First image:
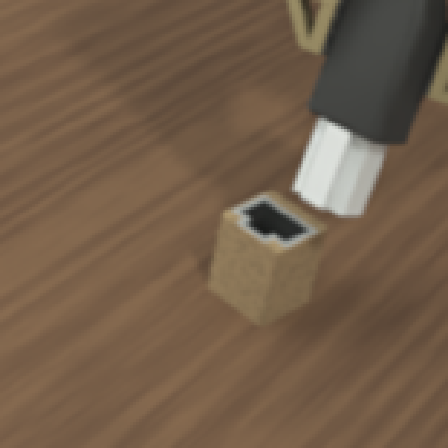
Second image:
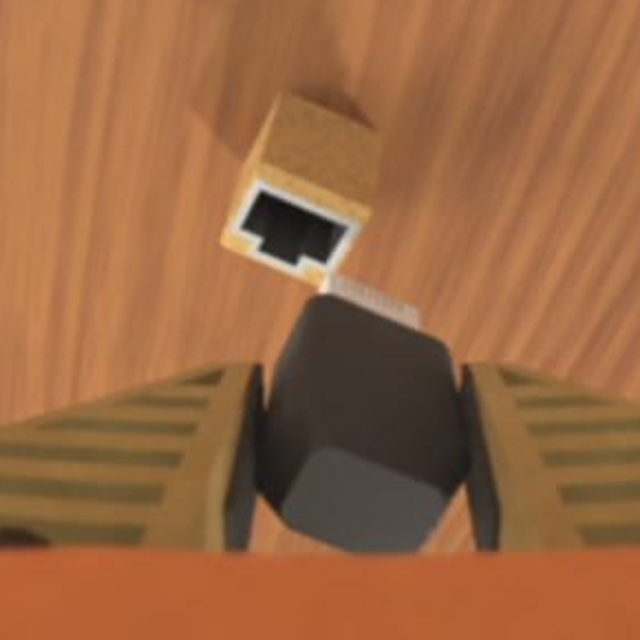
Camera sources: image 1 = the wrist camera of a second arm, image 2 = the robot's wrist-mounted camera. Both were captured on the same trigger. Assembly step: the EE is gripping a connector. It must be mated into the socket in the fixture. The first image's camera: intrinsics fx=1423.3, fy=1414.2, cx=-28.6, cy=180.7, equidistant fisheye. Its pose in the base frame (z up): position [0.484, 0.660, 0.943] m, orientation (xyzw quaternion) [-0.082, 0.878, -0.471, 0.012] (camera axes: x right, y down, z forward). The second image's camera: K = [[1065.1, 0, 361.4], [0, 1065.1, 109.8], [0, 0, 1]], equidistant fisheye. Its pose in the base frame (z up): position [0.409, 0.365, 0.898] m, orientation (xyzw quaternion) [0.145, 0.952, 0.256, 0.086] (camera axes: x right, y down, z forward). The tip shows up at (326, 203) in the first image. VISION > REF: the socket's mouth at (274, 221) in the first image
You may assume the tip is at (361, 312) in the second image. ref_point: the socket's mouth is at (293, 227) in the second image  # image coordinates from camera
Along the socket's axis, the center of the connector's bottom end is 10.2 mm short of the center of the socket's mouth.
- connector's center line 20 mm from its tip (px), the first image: (365, 102)
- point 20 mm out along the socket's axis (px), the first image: (293, 131)
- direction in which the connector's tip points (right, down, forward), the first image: [-0.29, 0.91, 0.29]
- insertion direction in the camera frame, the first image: [-0.06, 0.83, 0.56]
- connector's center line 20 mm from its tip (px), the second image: (361, 384)
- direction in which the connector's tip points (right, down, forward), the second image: [0.00, -0.19, 0.98]
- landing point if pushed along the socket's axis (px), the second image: (369, 259)
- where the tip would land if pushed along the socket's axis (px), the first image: (315, 248)
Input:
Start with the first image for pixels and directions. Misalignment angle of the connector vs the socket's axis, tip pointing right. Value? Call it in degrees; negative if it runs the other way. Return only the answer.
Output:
-8
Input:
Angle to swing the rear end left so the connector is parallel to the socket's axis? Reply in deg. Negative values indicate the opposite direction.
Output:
8
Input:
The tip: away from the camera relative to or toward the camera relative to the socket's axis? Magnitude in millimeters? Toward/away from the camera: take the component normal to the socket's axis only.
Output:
6 mm toward
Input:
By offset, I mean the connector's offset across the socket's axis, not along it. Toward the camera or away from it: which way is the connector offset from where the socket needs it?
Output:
Toward
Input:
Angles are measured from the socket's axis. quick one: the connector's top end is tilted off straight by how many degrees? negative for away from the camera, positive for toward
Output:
-19°
